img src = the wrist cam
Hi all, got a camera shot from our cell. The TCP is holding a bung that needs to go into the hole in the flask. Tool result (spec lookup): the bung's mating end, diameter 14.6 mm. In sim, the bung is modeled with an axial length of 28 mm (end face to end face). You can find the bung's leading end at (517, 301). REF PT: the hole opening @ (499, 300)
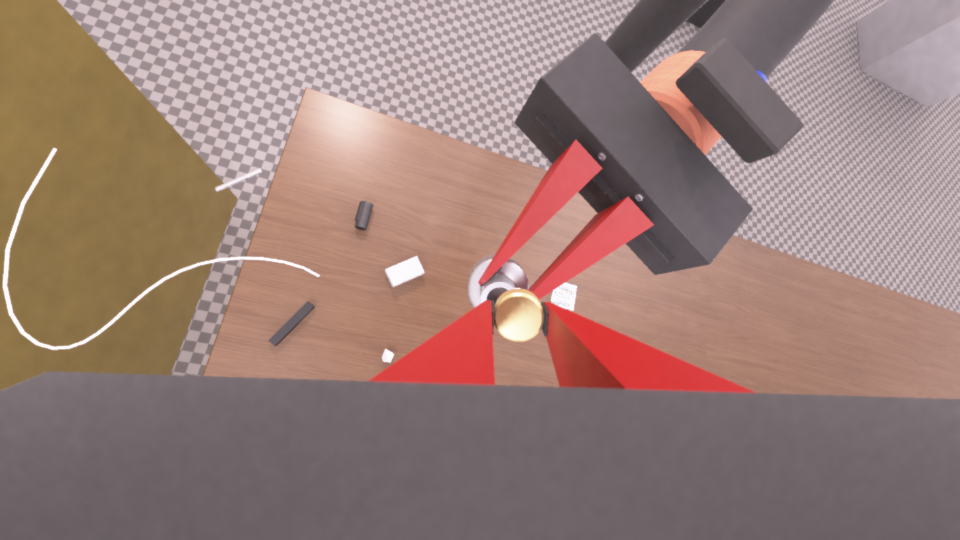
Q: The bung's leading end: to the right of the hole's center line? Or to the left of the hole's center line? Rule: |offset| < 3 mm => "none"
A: right
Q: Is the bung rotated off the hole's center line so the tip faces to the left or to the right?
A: right
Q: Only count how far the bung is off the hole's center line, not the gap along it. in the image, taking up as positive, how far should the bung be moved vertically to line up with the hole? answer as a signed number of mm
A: -5.8 mm
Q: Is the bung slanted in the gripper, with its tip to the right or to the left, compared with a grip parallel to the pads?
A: right
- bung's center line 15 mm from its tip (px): (517, 309)
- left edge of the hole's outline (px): (486, 300)
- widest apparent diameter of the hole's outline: 27 px
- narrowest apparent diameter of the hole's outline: 26 px
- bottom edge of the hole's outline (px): (499, 313)
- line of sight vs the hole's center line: 13 deg
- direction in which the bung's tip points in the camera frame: [0.08, -0.16, 0.98]
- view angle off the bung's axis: 14 deg
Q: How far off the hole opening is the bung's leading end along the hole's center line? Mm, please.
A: Unclear from nearly end-on: probably 20 to 41 mm. A side view would help.
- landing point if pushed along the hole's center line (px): (513, 290)
